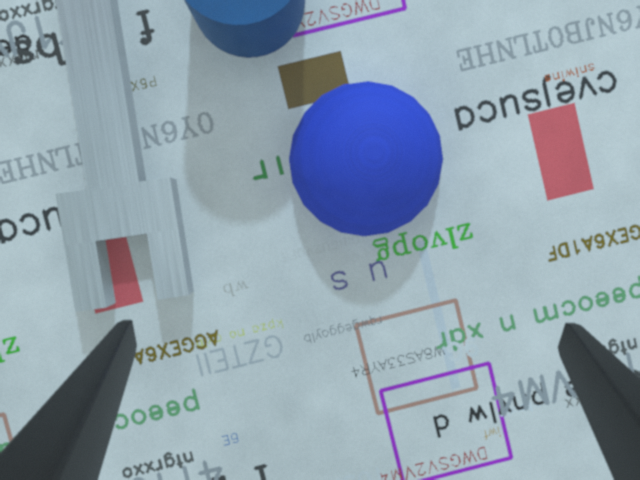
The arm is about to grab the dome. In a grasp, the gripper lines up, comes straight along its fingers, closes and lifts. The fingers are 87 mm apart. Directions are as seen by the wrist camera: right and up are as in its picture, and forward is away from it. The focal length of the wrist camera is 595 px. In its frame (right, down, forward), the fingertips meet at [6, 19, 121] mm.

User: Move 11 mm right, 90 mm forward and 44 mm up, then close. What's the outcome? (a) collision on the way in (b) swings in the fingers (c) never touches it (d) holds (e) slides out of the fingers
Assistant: e

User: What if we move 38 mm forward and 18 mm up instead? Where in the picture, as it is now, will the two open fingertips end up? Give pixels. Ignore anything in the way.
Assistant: [179, 241] and [503, 244]

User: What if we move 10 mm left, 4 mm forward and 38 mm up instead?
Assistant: [94, 147] and [509, 153]

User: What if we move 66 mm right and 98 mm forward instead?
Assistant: [397, 291] and [630, 292]

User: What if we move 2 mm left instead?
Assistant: [127, 333] and [553, 335]
